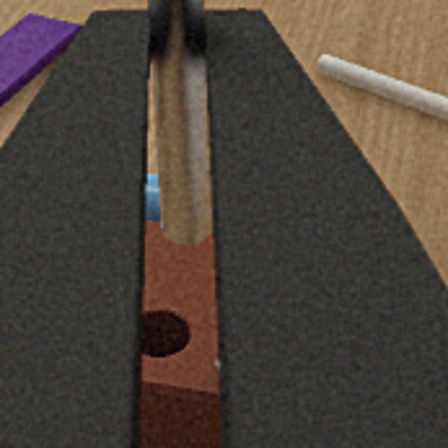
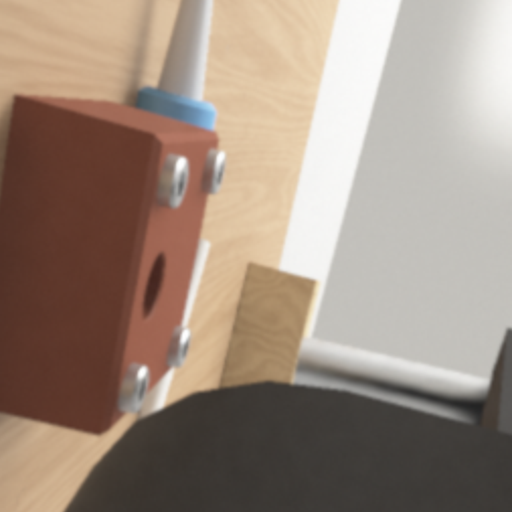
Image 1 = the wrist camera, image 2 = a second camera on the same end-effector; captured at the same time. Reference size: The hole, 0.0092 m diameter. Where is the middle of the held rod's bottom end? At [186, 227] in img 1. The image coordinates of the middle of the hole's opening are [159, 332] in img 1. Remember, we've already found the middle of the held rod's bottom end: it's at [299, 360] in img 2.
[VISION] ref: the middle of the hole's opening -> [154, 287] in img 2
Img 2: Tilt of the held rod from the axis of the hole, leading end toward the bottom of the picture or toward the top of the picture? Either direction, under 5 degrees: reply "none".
none
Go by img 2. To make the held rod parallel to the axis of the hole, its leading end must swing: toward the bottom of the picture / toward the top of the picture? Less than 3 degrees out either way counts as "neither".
neither
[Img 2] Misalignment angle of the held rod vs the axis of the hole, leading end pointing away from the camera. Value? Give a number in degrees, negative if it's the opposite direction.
0
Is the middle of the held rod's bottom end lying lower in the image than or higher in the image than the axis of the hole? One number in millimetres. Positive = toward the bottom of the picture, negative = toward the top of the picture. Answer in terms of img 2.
4.7
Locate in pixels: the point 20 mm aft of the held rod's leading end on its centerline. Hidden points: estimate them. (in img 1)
[180, 101]
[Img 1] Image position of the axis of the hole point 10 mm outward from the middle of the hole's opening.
[157, 279]
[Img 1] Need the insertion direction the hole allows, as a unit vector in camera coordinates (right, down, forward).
[0.02, 0.86, 0.51]
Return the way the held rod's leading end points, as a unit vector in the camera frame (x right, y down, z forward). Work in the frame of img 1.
[0.05, 0.87, 0.50]
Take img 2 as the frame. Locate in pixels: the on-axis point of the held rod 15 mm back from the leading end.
[406, 385]
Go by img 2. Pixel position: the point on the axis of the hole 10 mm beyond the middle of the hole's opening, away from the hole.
[229, 306]
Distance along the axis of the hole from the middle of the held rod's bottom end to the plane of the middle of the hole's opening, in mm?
20.7 mm
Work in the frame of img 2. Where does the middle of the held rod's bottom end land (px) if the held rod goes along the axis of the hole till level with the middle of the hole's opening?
[146, 321]
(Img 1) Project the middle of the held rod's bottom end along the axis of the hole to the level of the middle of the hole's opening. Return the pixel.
[189, 341]
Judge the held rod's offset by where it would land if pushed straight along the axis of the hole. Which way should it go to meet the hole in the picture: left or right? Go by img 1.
Left
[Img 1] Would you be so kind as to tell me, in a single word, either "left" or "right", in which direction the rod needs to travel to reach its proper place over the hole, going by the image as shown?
left
